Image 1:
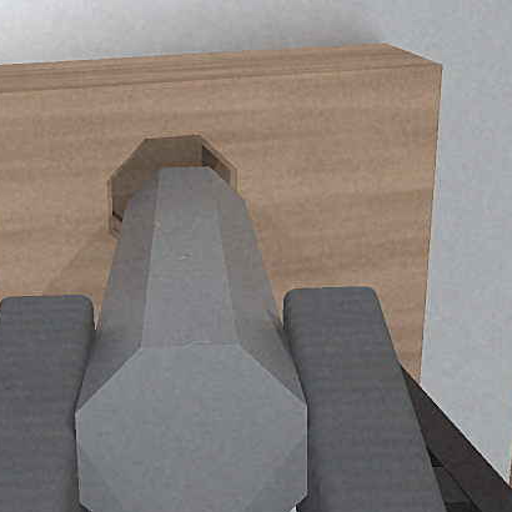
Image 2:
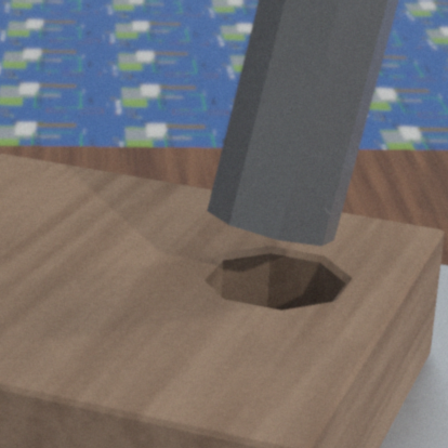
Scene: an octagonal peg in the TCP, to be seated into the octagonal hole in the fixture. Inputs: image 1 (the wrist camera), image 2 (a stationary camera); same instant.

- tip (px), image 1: [186, 224]
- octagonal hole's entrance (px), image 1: [173, 200]
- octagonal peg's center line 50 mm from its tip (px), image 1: [189, 337]
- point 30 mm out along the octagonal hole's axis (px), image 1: [228, 271]
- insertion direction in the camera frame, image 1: [-0.27, -0.30, 0.91]
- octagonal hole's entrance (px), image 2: [275, 276]
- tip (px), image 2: [270, 225]
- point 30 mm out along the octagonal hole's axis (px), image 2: [288, 81]
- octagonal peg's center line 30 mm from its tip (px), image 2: [323, 23]
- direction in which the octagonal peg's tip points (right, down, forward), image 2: [-0.24, 0.94, 0.25]
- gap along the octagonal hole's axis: 8 mm
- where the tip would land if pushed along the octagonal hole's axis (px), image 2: [267, 275]
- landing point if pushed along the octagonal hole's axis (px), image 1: [173, 208]
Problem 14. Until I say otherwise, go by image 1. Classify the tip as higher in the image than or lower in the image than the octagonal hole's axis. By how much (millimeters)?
lower, 1 mm
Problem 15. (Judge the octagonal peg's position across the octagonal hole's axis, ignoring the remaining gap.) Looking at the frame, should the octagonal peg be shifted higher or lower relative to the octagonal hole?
Higher
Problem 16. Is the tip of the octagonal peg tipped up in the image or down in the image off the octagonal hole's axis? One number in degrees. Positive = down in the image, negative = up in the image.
7
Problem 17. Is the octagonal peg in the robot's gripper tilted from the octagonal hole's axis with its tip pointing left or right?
right
